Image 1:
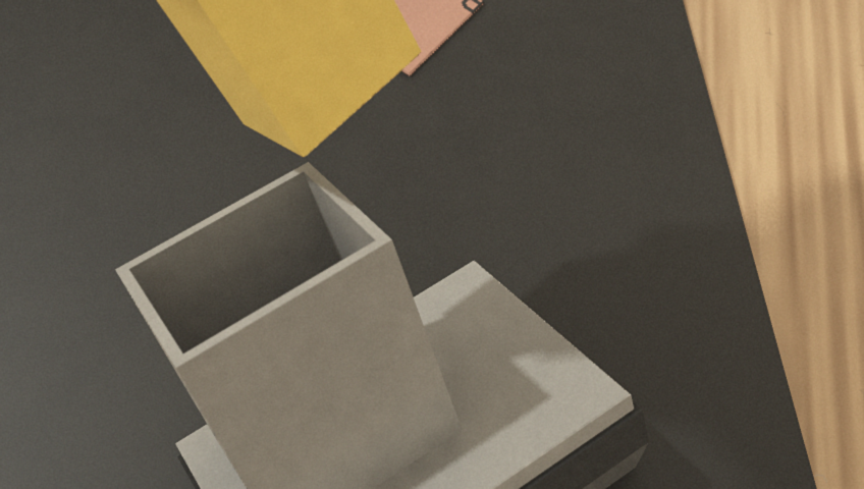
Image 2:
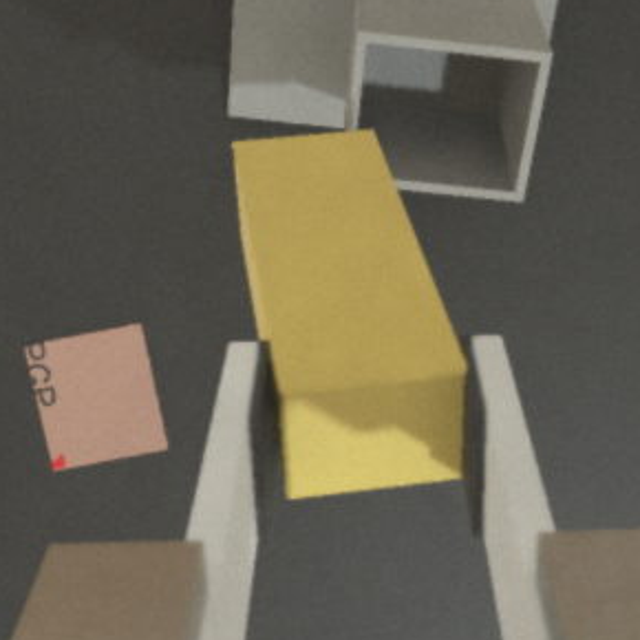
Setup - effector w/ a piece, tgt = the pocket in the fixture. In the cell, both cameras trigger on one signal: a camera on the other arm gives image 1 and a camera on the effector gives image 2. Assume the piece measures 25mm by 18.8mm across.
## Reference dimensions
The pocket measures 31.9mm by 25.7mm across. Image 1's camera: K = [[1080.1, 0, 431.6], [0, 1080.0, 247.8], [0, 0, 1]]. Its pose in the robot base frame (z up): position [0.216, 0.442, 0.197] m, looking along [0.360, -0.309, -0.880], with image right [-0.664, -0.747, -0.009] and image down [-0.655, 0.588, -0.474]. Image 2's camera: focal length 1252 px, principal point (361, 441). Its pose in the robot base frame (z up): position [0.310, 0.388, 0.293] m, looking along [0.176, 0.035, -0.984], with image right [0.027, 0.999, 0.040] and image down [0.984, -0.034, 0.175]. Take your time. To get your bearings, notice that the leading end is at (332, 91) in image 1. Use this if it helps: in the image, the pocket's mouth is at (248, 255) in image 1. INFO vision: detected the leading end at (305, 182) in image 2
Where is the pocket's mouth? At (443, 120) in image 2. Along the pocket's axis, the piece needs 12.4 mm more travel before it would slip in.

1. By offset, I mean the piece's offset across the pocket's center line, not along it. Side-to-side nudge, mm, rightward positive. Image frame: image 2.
25 mm

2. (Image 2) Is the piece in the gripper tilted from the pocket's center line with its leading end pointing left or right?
Left

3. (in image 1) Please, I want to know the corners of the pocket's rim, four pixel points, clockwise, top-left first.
(128, 269), (303, 171), (375, 240), (183, 354)

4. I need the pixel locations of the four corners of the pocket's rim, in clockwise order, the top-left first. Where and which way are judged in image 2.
(366, 42), (540, 62), (515, 192), (351, 175)

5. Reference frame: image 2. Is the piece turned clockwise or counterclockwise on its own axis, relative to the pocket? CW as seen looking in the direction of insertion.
Counterclockwise

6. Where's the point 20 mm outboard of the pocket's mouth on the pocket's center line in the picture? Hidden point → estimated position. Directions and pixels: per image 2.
(448, 163)

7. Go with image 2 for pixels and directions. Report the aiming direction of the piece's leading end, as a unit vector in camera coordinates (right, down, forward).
[-0.16, -0.61, 0.78]

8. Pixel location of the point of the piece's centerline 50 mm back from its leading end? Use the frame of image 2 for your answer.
(346, 331)

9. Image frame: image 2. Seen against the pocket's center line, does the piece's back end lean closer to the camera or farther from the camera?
Farther

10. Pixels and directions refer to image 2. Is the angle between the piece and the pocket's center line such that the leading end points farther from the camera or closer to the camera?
Closer

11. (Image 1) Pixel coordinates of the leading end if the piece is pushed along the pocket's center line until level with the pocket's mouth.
(355, 153)

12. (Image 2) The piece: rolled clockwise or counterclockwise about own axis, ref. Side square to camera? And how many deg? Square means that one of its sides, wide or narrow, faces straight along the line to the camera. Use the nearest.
Clockwise, 11 degrees

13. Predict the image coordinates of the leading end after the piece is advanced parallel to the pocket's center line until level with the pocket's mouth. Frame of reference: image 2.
(308, 155)

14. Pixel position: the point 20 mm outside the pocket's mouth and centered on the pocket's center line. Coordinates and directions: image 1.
(197, 149)

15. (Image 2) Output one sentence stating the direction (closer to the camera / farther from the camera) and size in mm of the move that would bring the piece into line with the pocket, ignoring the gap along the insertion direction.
Move it 7 mm closer to the camera.

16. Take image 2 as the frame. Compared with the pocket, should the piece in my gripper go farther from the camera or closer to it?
It should go closer to the camera.
